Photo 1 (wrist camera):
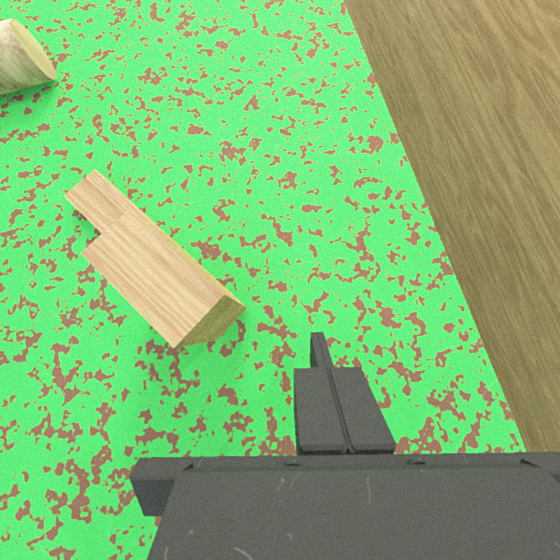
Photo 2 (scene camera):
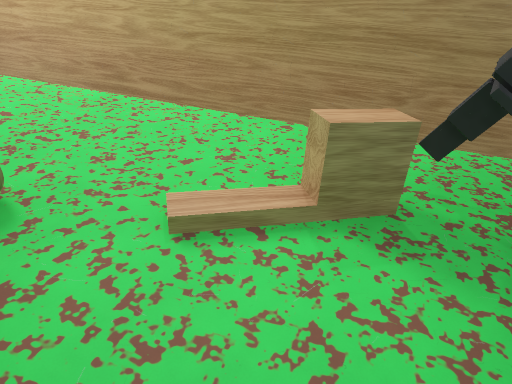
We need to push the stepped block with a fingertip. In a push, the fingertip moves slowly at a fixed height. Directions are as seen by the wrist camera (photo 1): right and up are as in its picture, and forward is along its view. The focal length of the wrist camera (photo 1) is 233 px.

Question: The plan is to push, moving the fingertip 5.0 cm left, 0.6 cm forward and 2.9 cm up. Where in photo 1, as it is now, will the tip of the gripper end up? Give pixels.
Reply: [231, 295]

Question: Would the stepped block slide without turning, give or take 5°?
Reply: Yes.

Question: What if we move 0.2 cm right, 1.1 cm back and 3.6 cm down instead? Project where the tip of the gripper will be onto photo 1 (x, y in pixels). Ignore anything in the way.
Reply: [322, 421]

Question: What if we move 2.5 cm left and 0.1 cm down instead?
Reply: [271, 347]
